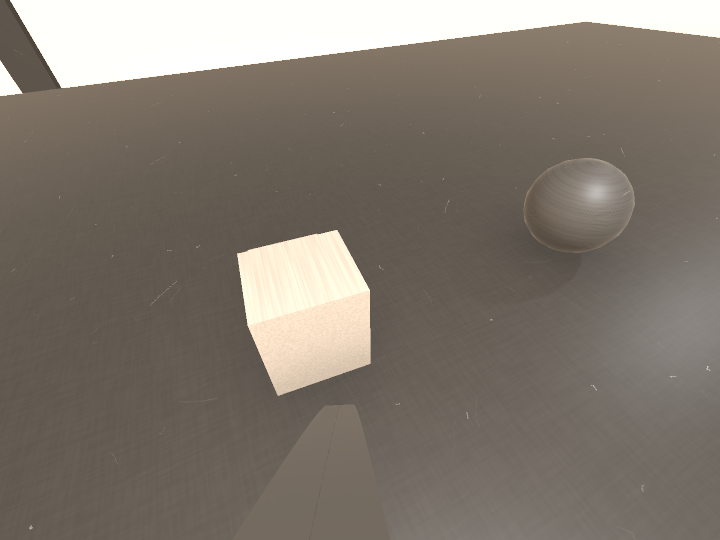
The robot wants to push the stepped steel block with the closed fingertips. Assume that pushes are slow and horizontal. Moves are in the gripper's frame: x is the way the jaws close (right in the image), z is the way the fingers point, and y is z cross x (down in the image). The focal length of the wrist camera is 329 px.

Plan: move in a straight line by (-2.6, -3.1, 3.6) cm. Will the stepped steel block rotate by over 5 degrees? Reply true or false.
true
